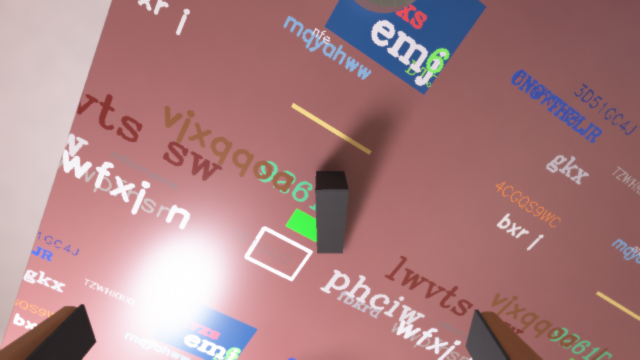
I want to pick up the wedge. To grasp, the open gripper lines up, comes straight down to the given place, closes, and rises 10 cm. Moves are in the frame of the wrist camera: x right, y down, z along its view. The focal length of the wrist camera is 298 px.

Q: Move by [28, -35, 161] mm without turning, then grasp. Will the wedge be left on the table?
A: No

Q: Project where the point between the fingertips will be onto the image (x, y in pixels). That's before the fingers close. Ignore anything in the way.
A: [340, 187]

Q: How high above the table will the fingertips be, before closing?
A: 22 mm

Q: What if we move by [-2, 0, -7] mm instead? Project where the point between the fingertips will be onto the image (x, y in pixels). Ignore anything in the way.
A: [270, 339]

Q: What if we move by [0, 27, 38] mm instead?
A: [293, 345]
